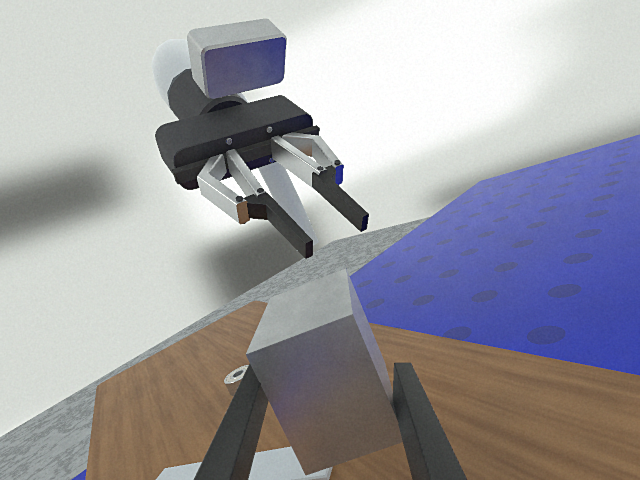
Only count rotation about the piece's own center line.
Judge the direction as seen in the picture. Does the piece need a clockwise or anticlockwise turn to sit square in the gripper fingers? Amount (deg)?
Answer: clockwise, 22°

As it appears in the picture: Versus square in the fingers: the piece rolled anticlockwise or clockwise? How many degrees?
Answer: anticlockwise, 22°

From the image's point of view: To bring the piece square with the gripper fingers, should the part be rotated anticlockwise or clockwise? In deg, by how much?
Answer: clockwise, 22°
